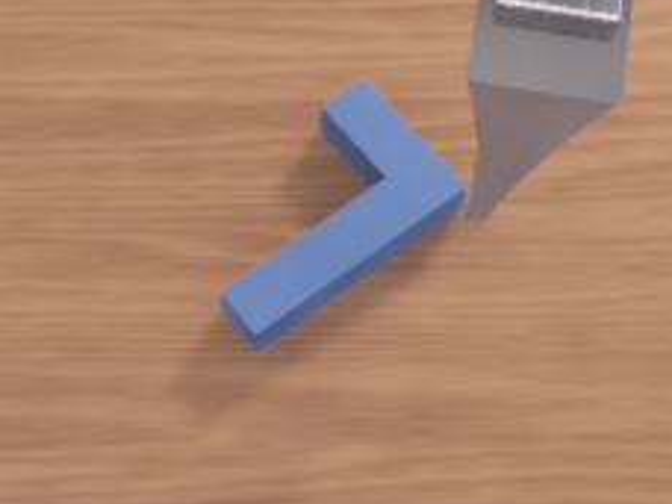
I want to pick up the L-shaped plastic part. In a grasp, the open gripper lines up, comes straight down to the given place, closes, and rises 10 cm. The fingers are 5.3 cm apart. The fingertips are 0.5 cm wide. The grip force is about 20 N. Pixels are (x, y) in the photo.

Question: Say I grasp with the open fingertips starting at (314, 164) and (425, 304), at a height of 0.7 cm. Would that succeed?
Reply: Yes.
